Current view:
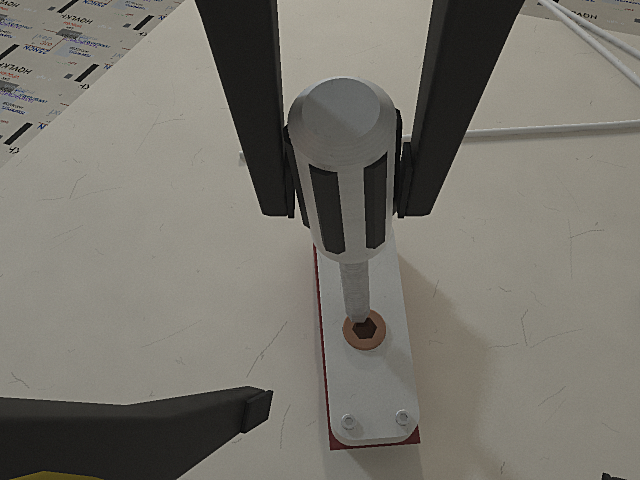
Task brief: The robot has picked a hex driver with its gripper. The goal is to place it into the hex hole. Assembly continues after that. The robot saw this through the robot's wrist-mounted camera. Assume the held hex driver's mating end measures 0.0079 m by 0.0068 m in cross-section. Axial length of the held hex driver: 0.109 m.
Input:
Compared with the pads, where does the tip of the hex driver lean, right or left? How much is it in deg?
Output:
Right, 5 deg
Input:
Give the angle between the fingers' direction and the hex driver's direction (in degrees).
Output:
9 deg
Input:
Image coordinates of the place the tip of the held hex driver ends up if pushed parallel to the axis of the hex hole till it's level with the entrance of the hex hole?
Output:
(357, 318)
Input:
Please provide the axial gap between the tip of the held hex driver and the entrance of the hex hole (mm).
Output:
4.9 mm
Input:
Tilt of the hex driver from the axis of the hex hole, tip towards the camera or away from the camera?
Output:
Away
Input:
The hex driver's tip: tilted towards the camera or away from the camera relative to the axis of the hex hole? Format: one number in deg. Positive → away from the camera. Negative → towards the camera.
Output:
2
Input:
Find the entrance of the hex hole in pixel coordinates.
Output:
(364, 328)
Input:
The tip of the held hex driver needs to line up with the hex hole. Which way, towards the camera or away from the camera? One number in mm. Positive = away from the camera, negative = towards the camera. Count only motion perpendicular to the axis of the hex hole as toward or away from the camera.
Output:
-3.1
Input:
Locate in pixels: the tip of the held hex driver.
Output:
(357, 312)
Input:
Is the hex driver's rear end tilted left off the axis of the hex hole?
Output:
Yes
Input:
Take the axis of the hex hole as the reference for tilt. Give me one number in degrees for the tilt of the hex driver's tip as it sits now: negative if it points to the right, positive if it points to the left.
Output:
-4°
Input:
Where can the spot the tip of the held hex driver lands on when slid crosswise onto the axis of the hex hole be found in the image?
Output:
(365, 323)
